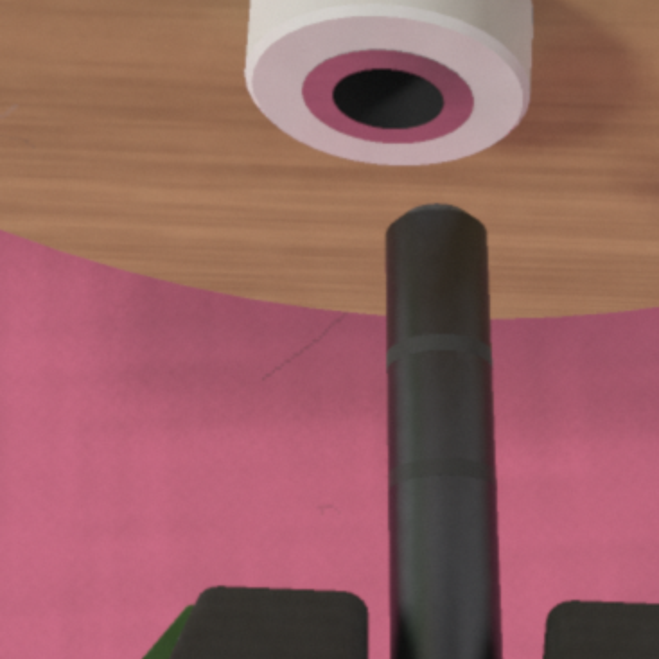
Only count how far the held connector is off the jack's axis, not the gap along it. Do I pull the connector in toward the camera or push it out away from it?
Pull it in toward the camera, 4.6 mm.

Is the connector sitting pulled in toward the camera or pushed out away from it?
Pushed out away from the camera, 4.6 mm.

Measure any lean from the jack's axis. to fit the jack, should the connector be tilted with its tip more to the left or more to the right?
right

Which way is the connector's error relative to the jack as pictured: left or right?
Right

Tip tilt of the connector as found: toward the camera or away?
As found, the tip is tilted 6° away from the camera.

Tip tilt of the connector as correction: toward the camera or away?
As correction, the tip should be tilted 6° toward the camera.

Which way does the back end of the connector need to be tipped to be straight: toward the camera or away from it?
The back end needs to be tipped away from the camera.
